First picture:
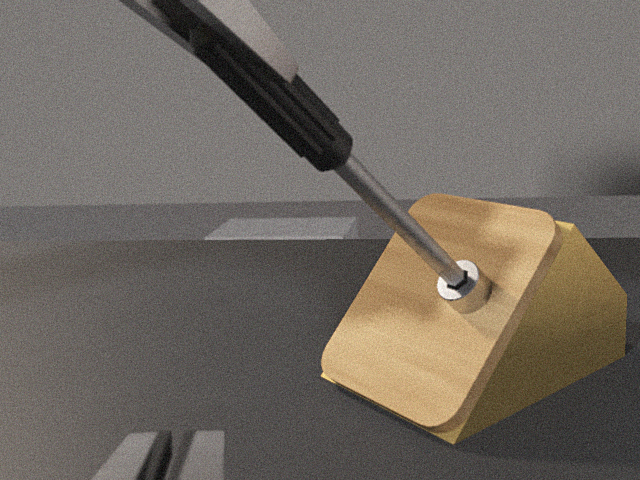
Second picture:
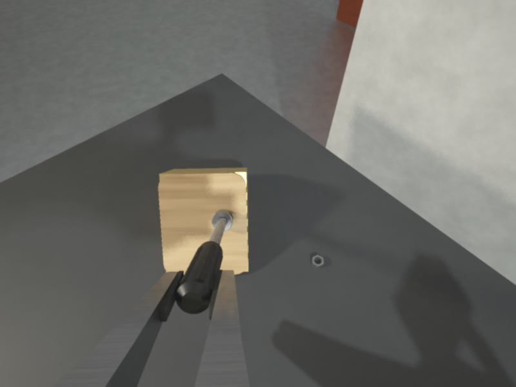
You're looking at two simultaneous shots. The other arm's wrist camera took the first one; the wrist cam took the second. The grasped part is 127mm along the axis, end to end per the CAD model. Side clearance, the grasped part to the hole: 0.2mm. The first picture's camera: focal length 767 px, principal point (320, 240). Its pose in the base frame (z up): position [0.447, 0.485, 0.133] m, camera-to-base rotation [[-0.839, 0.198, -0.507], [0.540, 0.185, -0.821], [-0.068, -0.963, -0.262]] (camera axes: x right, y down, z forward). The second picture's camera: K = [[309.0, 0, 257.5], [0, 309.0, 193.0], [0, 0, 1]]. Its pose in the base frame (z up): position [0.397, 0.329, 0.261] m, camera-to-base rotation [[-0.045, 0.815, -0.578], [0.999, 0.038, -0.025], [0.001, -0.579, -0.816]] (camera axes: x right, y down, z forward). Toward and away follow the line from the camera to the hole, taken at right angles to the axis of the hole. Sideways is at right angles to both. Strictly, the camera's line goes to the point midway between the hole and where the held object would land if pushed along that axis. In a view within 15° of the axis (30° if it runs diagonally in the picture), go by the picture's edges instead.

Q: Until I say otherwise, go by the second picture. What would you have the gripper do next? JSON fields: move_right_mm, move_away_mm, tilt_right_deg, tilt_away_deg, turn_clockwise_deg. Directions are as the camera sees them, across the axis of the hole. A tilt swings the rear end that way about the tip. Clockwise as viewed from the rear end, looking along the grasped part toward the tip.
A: {"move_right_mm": -0.1, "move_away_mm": 0.1, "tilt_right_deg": 0, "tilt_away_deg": 0, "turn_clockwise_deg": 0}
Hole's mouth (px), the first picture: (457, 279)
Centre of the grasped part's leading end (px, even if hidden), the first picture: (455, 277)
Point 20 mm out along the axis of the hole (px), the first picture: (426, 248)
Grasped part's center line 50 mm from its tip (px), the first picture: (374, 194)
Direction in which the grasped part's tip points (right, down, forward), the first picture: [0.60, 0.54, 0.58]
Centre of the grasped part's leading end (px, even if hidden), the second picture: (222, 222)
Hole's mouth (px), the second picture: (222, 221)
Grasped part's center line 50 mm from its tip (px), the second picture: (214, 241)
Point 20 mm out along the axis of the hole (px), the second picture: (219, 228)
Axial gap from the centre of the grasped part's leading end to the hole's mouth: 1 mm
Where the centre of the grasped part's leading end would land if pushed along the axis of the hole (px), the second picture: (222, 221)
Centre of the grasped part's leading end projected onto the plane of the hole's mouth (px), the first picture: (457, 279)
